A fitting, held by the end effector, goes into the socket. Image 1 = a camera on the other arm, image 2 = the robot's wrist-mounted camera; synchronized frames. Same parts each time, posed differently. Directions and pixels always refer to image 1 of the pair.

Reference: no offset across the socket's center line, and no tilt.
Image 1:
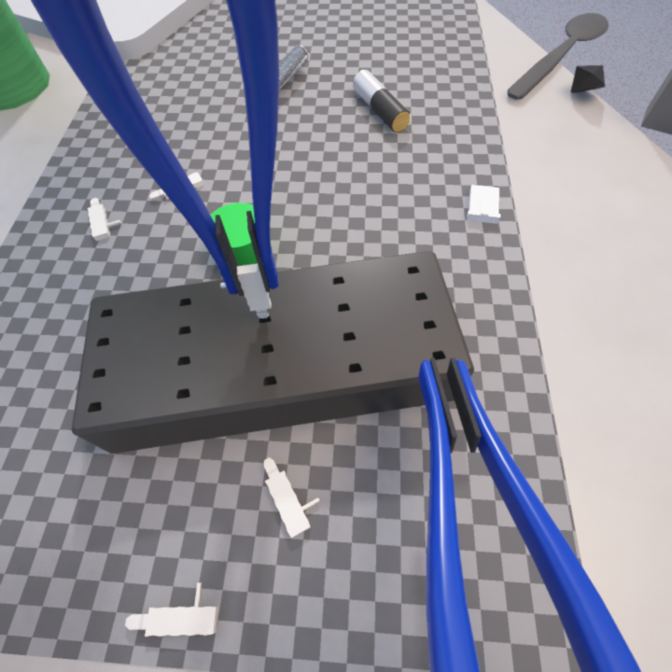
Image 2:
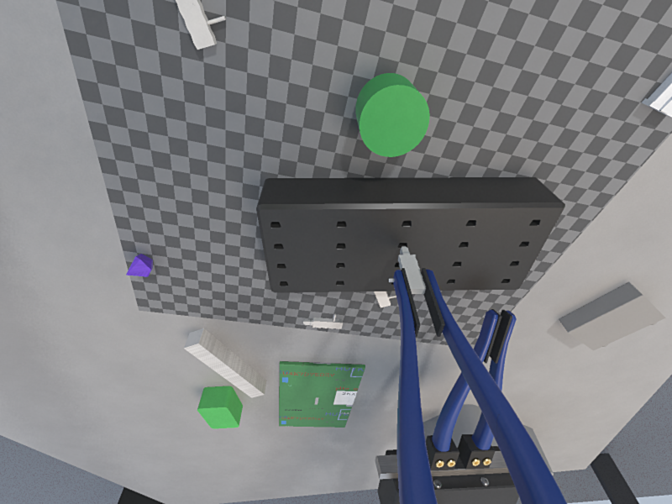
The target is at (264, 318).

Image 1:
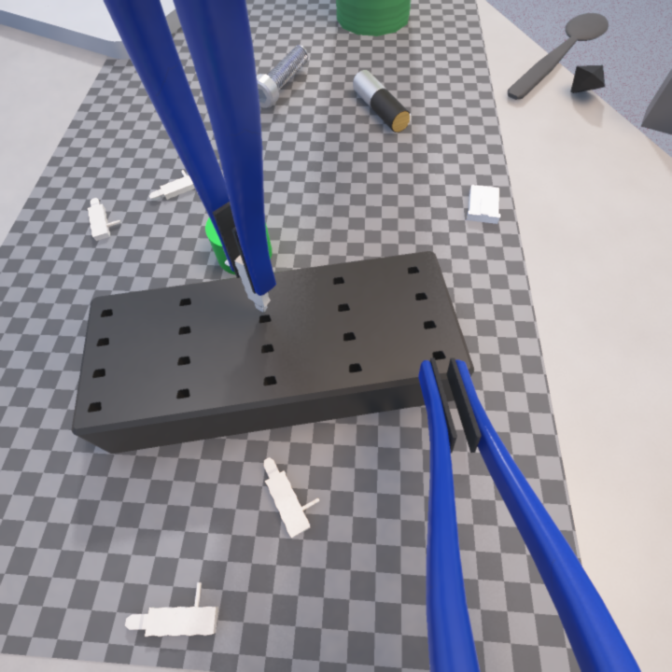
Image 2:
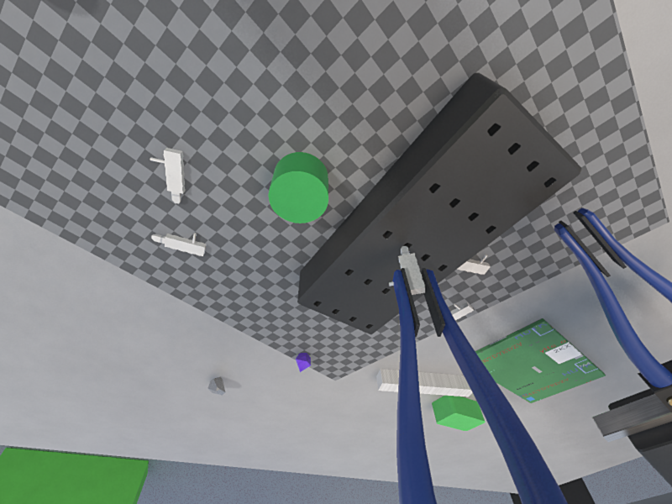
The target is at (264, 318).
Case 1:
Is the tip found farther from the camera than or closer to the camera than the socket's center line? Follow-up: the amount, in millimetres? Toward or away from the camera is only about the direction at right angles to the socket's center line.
farther, 3 mm
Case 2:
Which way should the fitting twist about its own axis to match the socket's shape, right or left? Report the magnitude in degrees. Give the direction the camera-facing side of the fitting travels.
right, 41°
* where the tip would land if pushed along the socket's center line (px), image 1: (264, 313)

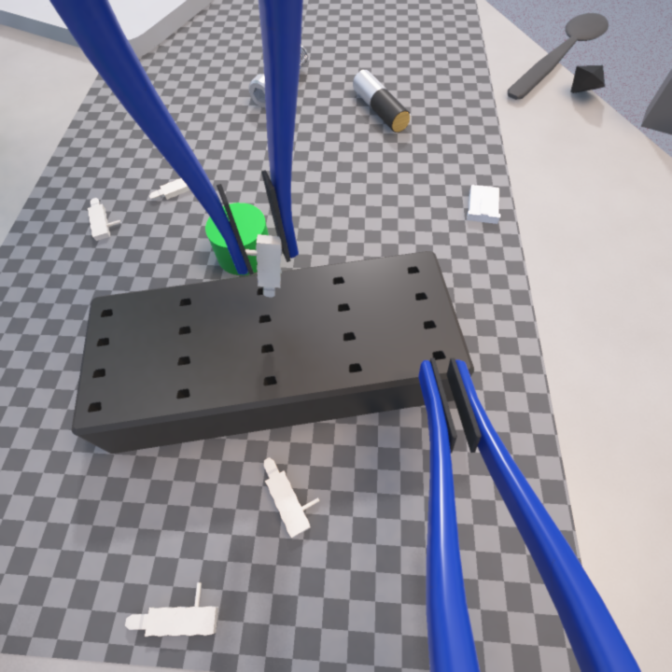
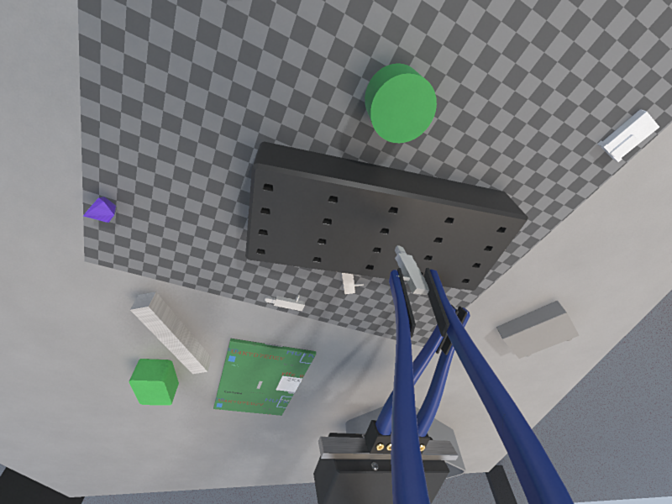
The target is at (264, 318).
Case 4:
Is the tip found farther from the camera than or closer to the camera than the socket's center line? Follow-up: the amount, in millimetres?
0 mm
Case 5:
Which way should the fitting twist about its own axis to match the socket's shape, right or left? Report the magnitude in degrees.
right, 9°
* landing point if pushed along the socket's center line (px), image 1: (275, 314)

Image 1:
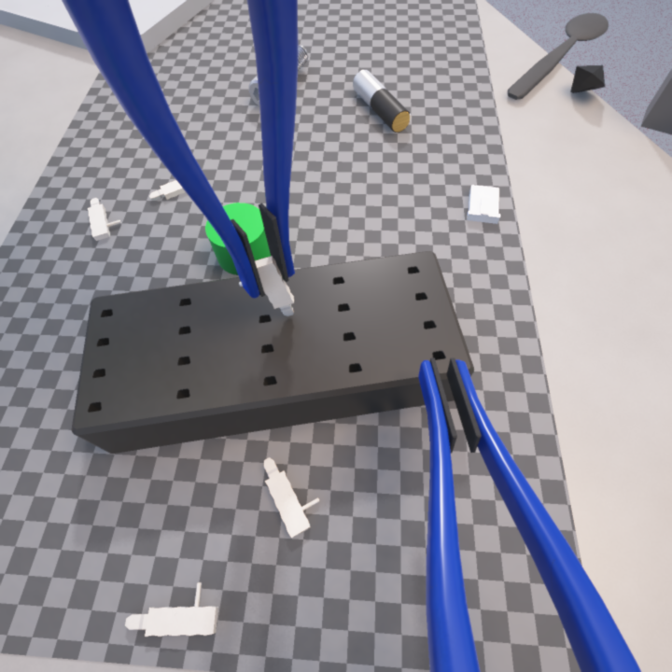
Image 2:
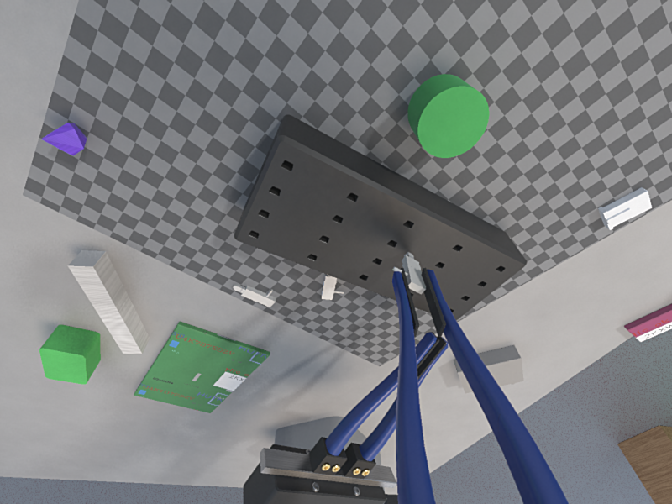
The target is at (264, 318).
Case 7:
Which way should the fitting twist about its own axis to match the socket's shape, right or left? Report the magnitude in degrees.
left, 1°
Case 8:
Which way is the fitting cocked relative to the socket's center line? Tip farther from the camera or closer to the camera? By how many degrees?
closer, 8°
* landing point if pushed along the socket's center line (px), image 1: (290, 316)
